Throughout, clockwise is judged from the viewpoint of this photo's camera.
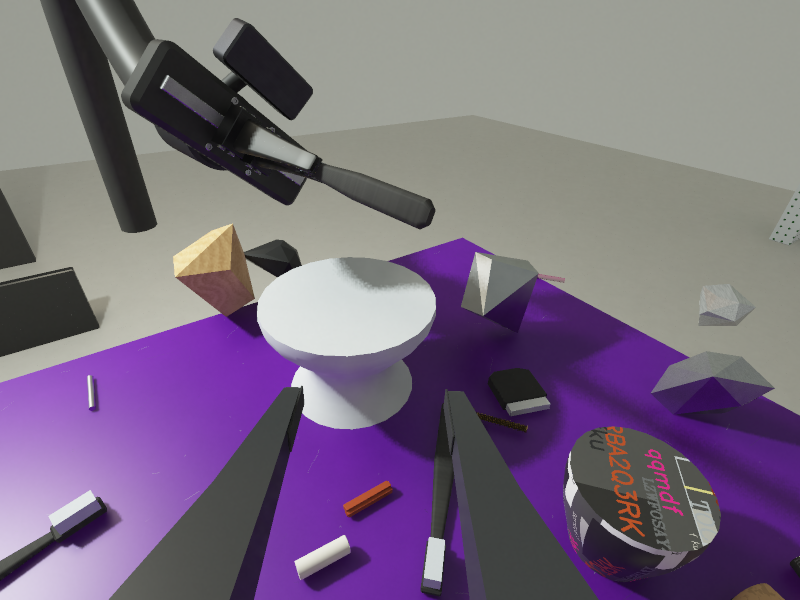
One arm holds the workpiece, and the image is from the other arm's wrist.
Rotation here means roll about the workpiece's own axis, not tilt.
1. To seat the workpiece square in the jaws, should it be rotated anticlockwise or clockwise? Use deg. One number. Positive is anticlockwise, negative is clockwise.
-17
